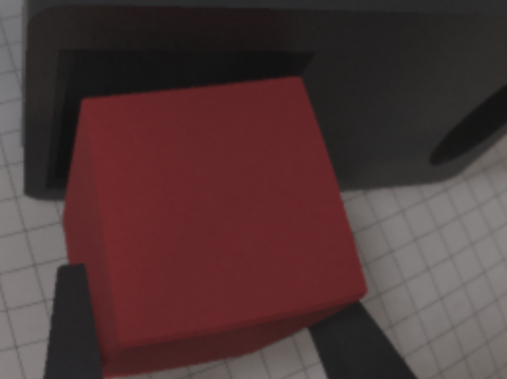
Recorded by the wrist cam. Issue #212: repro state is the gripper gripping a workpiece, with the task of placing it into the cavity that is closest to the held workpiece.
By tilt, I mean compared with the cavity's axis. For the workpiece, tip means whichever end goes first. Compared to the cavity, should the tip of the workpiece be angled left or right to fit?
Right.
